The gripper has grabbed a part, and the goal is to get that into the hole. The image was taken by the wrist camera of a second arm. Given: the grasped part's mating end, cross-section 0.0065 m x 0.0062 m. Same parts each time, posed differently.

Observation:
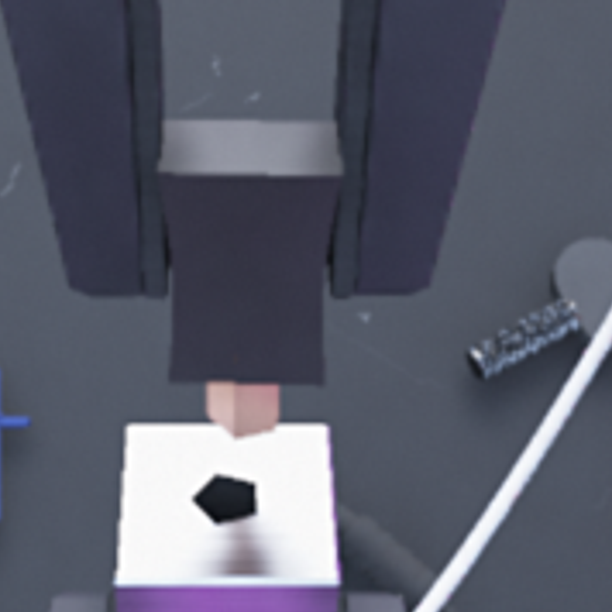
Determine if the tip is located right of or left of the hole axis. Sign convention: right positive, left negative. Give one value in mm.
+2
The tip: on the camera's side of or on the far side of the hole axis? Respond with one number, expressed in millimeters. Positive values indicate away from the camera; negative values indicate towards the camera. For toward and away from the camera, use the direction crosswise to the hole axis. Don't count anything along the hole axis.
+4
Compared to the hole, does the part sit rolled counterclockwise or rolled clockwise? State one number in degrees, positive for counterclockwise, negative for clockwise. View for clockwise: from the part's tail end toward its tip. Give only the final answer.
-2

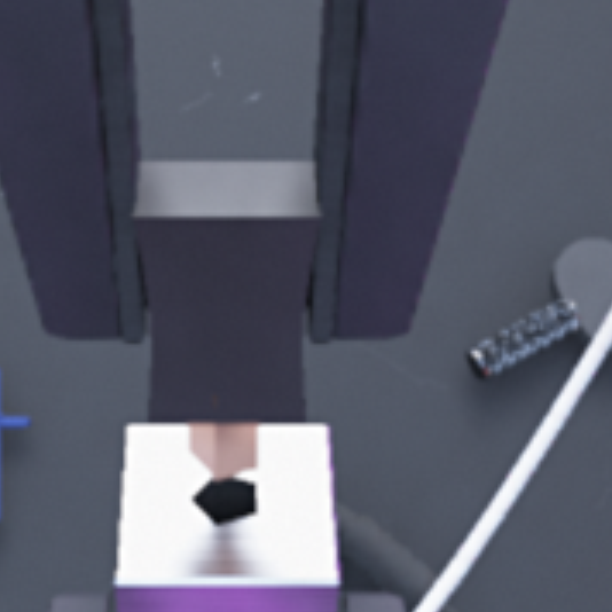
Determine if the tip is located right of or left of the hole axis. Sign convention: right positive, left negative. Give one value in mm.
0
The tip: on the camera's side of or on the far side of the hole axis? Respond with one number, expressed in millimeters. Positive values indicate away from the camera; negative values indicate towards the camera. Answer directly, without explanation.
0
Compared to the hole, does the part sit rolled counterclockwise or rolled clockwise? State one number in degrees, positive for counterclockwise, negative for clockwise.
0

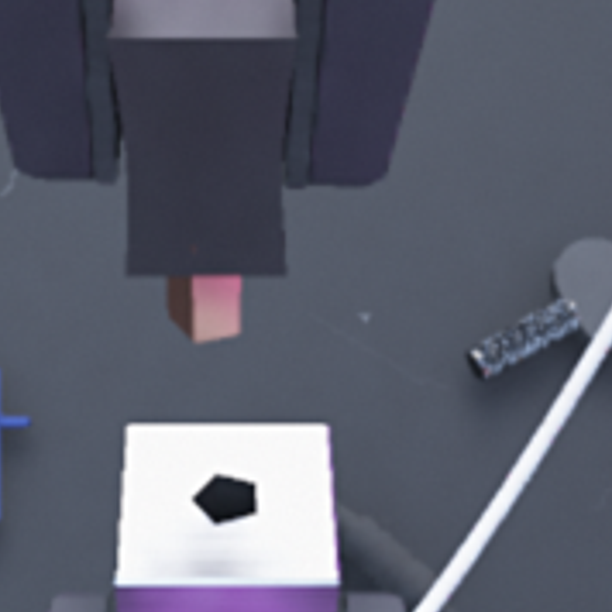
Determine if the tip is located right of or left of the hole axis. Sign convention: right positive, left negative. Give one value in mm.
-2
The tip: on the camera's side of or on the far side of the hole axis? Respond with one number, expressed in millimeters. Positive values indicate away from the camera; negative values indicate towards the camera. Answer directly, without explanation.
+8
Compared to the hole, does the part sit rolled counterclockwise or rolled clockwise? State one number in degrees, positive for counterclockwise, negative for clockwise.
0

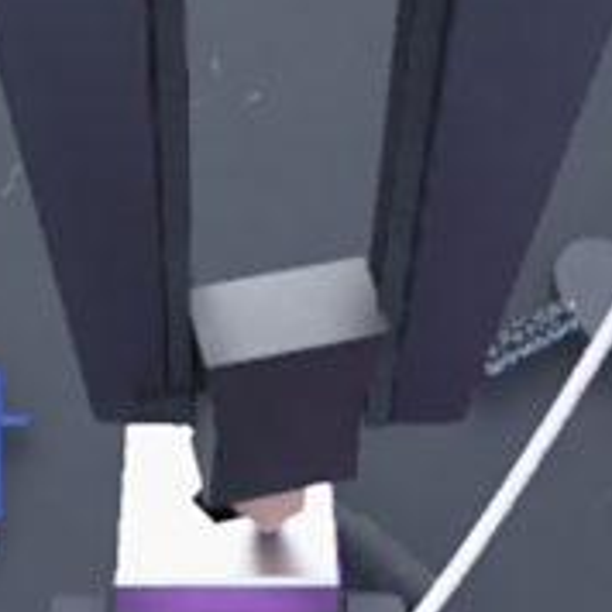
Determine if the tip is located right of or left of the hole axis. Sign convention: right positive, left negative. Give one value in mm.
+4
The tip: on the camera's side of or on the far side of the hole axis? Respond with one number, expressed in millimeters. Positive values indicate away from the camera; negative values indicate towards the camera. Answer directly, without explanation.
-2
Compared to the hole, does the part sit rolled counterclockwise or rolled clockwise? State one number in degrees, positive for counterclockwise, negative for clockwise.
+14

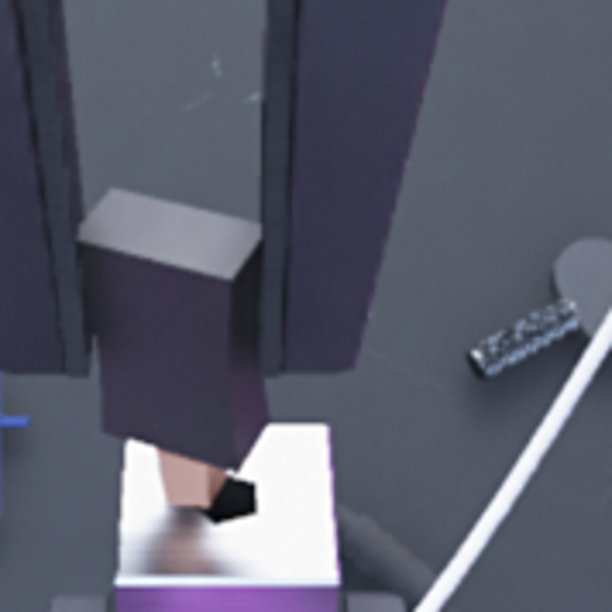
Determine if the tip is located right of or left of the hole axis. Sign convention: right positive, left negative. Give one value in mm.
-3
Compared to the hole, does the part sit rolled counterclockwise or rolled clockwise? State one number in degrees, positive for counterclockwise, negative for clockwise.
-25
